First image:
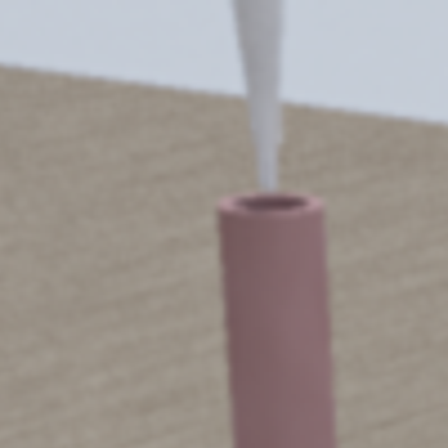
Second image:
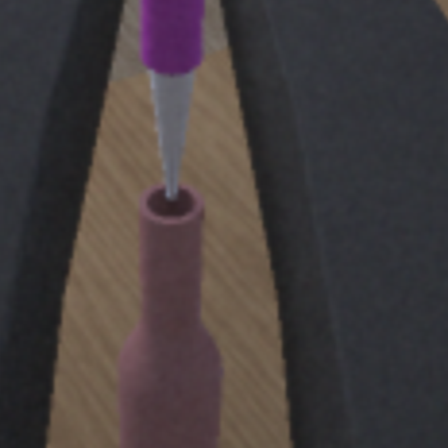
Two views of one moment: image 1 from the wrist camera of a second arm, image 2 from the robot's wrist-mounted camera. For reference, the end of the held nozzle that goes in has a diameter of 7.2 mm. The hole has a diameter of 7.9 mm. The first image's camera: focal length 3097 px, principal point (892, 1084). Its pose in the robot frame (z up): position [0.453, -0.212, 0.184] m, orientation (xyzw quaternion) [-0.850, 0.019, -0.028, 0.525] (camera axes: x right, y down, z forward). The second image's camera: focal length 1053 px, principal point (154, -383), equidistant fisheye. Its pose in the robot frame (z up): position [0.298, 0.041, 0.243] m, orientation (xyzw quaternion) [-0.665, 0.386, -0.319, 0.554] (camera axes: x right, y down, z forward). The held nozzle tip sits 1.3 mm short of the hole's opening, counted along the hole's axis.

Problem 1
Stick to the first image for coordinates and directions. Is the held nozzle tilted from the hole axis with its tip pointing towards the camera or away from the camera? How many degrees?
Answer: 0.0°
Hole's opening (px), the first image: (270, 202)
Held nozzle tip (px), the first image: (269, 189)
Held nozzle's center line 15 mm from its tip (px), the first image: (259, 31)
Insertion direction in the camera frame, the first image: [-0.03, 0.89, 0.45]
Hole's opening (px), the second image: (171, 202)
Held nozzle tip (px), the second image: (171, 197)
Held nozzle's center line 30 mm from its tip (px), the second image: (172, 48)
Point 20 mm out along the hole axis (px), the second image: (172, 108)
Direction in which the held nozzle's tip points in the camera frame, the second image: [0.00, 0.98, 0.18]
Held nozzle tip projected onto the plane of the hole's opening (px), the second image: (171, 202)
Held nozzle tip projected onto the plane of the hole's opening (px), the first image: (270, 203)
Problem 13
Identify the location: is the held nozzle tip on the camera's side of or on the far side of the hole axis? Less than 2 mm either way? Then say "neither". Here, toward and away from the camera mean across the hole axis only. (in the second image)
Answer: neither
